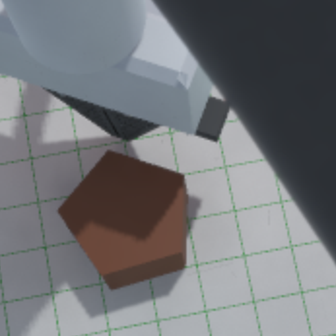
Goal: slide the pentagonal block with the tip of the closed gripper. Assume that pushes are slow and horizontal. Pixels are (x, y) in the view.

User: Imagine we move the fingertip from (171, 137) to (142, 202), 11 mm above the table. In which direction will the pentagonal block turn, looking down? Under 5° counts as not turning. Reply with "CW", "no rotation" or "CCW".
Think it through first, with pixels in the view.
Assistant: In the view, it goes mostly down.
The center of mass is at (130, 221).
The push's line passes through the center of mass.
Pushing down, through the center of mass, slides it with almost no turn.
Answer: no rotation
